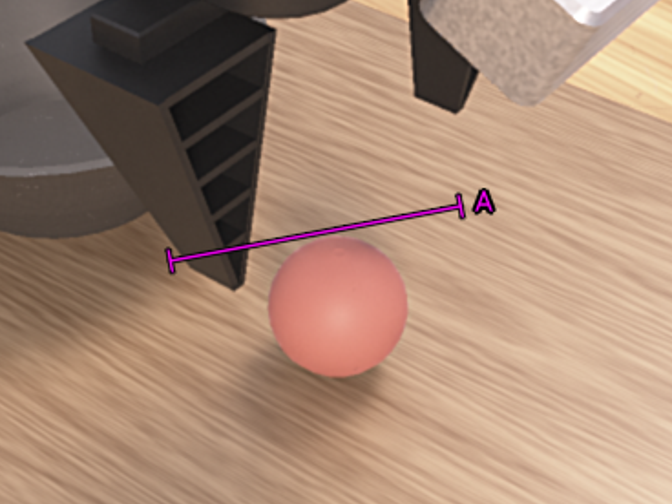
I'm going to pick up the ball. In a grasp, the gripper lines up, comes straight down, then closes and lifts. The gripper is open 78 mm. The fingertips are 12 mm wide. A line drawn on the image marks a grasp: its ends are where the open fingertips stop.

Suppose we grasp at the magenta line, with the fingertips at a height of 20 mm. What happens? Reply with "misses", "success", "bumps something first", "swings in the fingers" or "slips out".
misses
